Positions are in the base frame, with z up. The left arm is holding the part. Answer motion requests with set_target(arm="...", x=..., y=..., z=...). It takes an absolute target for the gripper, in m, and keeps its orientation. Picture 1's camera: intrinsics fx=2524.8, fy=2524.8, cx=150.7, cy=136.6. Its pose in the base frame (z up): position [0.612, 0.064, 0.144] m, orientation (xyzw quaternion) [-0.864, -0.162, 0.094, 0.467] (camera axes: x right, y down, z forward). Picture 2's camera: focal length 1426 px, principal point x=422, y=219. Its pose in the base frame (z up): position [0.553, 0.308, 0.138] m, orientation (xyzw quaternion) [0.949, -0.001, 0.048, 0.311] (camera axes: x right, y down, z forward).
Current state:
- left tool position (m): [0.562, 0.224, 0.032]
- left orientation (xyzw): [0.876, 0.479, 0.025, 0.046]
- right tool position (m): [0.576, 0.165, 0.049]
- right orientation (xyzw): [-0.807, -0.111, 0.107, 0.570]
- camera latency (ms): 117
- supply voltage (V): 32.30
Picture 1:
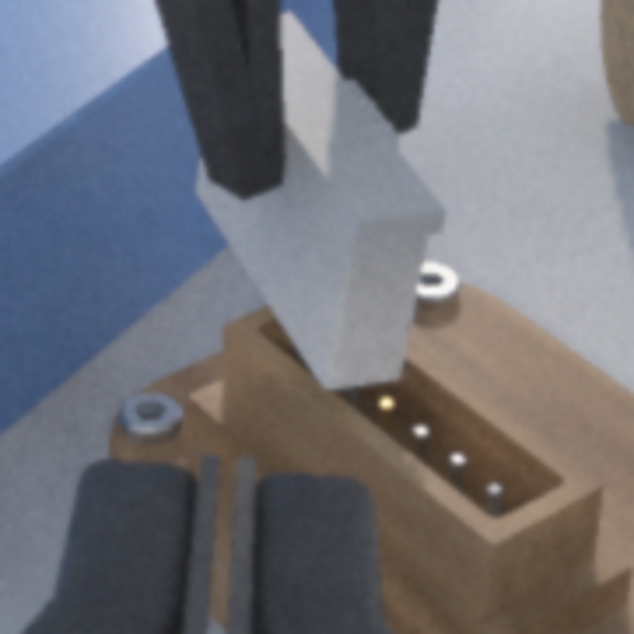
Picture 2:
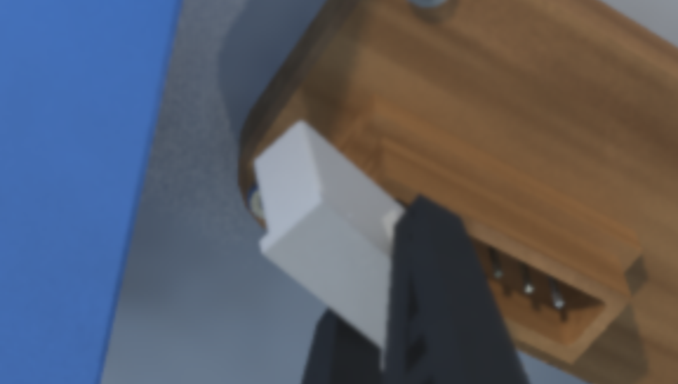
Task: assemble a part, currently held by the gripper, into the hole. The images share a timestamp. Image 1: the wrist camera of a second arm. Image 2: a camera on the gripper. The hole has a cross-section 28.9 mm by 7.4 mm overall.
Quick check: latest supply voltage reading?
32.30 V
